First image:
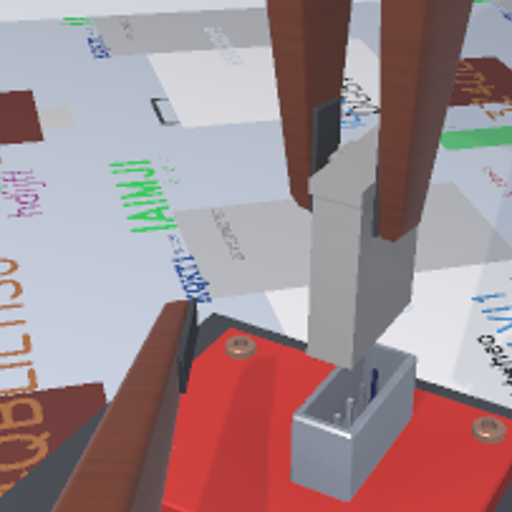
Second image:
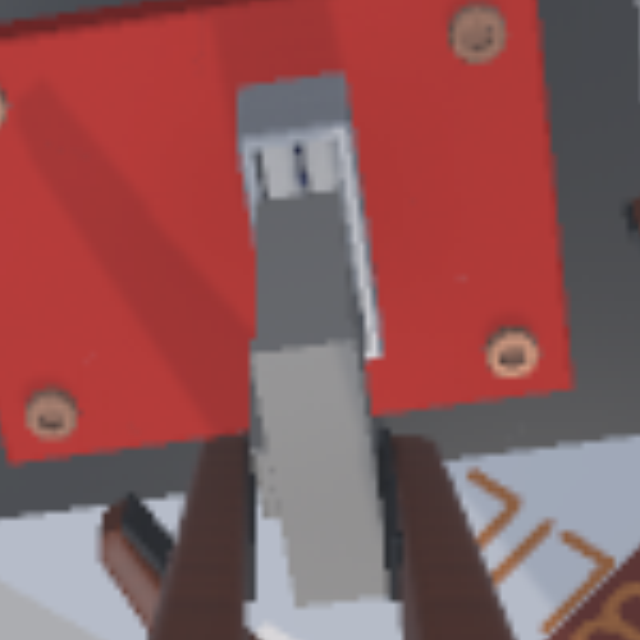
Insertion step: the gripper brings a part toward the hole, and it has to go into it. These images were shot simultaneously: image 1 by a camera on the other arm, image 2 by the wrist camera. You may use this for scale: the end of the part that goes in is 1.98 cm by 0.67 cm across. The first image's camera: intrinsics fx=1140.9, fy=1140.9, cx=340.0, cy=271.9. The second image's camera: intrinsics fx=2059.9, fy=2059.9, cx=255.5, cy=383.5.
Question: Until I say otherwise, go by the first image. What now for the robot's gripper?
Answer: It's lined up and straight, so push it straight in.

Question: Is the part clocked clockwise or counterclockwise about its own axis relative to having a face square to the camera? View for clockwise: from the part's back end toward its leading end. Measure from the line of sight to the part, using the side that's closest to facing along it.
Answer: clockwise

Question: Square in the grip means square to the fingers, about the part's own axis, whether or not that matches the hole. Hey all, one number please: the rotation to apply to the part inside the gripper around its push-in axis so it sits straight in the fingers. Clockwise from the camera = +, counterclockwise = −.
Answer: 9°

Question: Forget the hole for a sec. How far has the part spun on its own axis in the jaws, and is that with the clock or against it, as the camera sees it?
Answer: 9 degrees against the clock
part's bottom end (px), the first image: (360, 328)
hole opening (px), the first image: (357, 383)
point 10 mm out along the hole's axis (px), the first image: (361, 325)
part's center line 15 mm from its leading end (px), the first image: (367, 235)
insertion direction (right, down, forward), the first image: [-0.04, 0.86, 0.51]
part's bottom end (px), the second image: (314, 303)
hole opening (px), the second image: (312, 253)
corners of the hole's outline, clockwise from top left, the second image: (252, 150), (337, 138), (369, 350), (288, 361)
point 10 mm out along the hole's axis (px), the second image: (314, 306)
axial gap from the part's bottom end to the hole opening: 9 mm
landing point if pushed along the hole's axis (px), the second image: (312, 253)
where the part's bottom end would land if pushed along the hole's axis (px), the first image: (357, 383)
